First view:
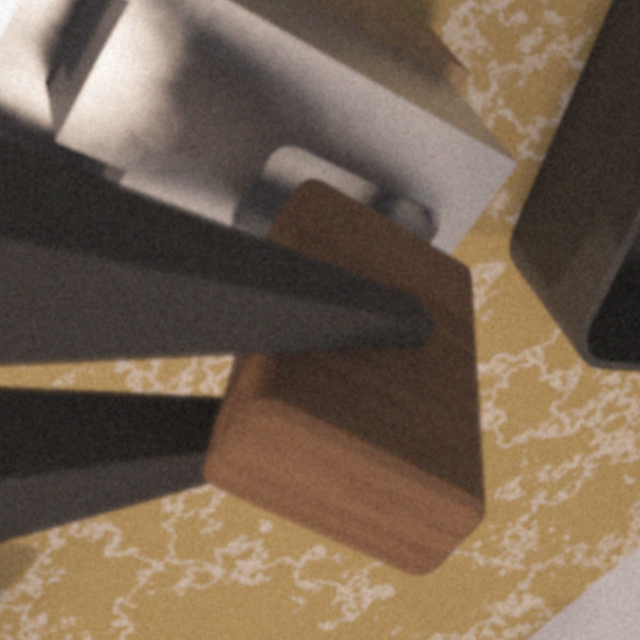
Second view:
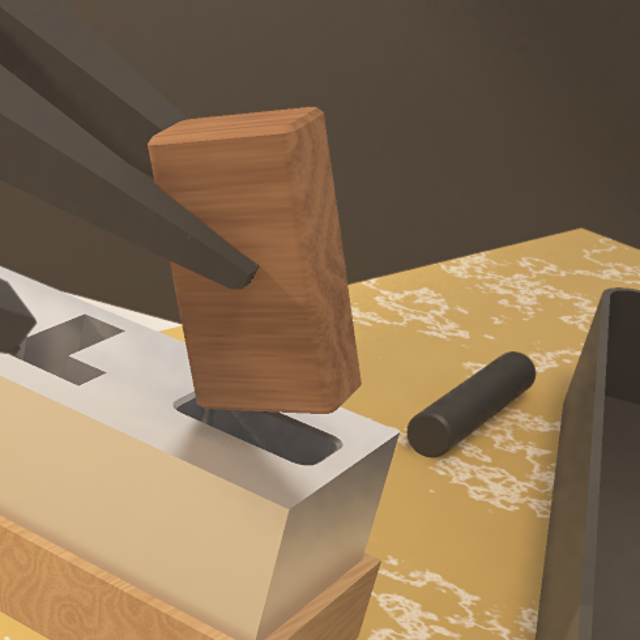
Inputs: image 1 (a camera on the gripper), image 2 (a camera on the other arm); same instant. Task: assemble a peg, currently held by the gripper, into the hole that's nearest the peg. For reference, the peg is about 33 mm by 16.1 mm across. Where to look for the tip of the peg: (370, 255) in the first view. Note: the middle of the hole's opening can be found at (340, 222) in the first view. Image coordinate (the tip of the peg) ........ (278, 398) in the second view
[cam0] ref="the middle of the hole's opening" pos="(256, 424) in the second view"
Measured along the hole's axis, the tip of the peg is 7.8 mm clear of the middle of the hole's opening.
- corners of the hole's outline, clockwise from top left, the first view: (282, 142), (442, 219), (390, 291), (230, 226)
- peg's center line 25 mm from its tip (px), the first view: (362, 341)
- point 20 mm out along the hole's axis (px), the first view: (377, 290)
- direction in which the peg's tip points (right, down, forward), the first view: [-0.03, -0.60, 0.80]
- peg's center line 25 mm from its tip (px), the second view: (260, 286)
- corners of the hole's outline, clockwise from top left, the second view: (171, 406), (211, 385), (343, 442), (307, 466)
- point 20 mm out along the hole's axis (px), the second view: (276, 339)
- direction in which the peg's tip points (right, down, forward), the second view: [0.22, 0.90, 0.38]
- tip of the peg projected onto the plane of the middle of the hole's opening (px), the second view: (270, 430)
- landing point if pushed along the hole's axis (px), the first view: (356, 230)
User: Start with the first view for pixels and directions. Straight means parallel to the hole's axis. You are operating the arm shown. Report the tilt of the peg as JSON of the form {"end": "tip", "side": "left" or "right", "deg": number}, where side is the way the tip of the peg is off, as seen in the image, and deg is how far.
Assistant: {"end": "tip", "side": "right", "deg": 16.8}
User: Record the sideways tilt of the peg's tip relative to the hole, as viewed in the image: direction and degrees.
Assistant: Right, 16.8°
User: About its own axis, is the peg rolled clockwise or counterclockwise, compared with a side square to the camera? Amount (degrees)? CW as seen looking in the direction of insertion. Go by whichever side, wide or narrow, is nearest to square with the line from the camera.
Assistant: 26.9° clockwise
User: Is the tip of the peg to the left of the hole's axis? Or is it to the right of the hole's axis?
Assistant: right
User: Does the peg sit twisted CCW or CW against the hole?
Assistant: It sits twisted 2.5° CCW.
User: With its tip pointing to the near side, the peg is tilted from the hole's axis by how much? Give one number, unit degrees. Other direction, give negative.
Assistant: -12.9
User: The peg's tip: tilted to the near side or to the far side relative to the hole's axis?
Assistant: far side
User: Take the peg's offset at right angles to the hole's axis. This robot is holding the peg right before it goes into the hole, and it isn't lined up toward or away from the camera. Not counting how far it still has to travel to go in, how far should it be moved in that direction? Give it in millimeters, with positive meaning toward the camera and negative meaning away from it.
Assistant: +3.1 mm
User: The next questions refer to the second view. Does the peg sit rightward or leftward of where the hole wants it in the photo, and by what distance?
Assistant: Rightward, 3.2 mm
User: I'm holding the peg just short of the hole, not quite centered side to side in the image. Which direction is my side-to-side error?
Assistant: Rightward.
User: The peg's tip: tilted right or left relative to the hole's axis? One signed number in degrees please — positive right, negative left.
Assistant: 21.0
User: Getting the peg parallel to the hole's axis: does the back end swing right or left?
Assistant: right
